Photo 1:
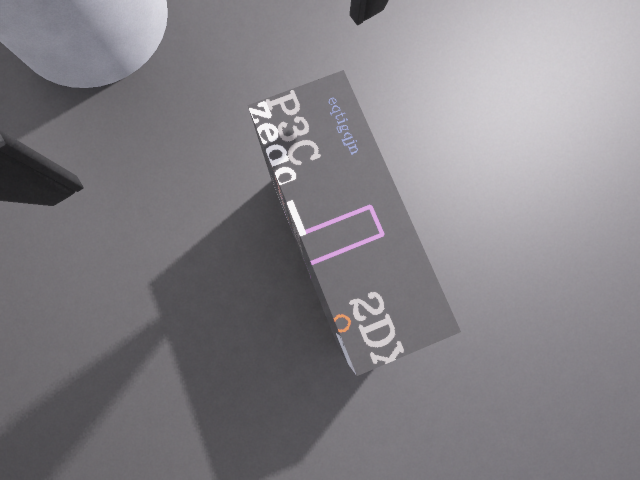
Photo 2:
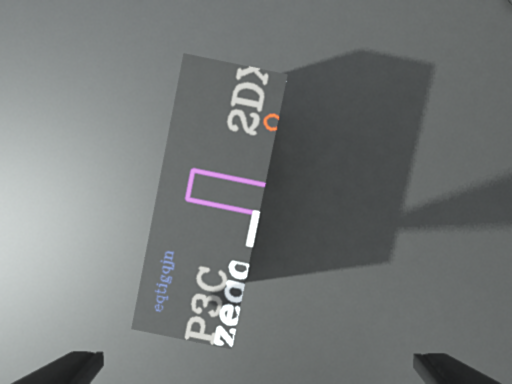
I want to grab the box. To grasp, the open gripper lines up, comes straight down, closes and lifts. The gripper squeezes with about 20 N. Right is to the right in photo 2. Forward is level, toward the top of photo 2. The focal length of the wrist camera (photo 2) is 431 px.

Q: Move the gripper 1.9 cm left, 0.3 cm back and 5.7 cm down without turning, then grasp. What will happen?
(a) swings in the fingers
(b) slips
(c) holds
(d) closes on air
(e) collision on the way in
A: c

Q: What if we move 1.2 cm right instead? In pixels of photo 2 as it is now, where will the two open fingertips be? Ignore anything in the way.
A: [150, 358] and [458, 360]

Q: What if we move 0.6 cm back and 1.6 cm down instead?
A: [123, 355] and [393, 356]
